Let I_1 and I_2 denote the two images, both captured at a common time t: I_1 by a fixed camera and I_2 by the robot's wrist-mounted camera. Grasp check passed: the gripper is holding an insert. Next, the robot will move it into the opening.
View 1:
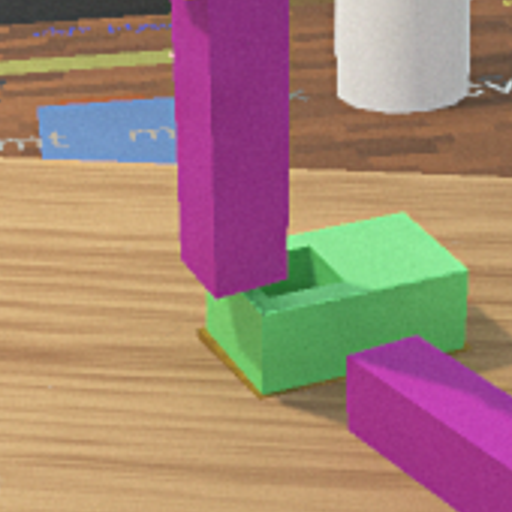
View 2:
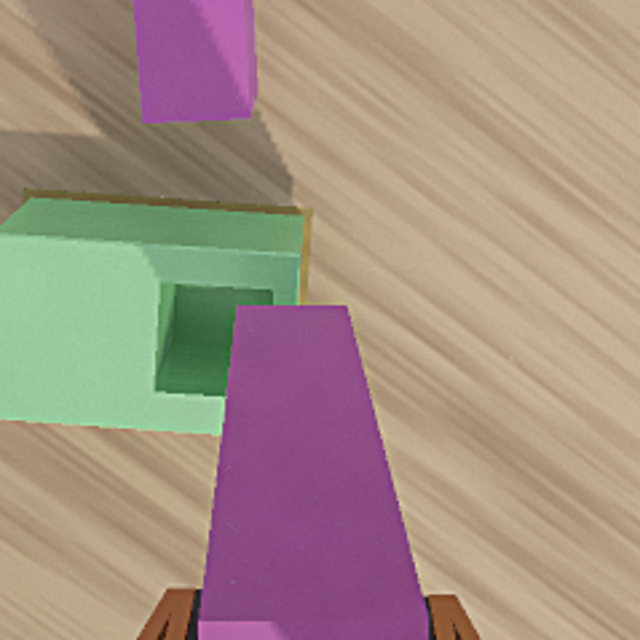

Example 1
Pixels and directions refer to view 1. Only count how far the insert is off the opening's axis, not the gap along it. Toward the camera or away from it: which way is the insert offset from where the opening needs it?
Toward

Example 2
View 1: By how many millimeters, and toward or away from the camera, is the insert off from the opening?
7 mm toward the camera.

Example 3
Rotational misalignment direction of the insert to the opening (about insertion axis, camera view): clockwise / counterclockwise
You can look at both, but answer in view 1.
counterclockwise

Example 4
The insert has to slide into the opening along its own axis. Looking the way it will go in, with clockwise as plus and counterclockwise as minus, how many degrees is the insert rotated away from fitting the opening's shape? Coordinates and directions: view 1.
-3°

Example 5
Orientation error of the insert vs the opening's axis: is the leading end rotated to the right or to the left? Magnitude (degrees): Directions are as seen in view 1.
0°

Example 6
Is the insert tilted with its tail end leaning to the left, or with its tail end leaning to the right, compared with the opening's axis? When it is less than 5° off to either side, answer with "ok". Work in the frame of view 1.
ok

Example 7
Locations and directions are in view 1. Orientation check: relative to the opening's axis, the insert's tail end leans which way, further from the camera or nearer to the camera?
nearer
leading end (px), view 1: (234, 268)
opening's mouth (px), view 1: (289, 271)
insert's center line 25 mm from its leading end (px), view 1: (232, 200)
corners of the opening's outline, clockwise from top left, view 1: (234, 261), (309, 245), (344, 281), (268, 297)
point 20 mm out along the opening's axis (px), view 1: (289, 214)
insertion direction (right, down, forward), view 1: [0.00, 0.82, 0.58]
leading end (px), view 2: (291, 360)
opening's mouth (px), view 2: (213, 341)
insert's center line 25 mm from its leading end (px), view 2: (294, 406)
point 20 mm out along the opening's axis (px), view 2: (202, 383)
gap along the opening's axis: 4 mm
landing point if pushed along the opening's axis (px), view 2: (292, 351)
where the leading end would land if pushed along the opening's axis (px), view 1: (234, 281)

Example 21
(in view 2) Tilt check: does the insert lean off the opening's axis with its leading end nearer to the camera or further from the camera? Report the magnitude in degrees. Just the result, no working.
further, 6°

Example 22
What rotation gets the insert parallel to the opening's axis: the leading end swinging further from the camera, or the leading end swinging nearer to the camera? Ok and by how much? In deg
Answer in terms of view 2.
nearer, 6°
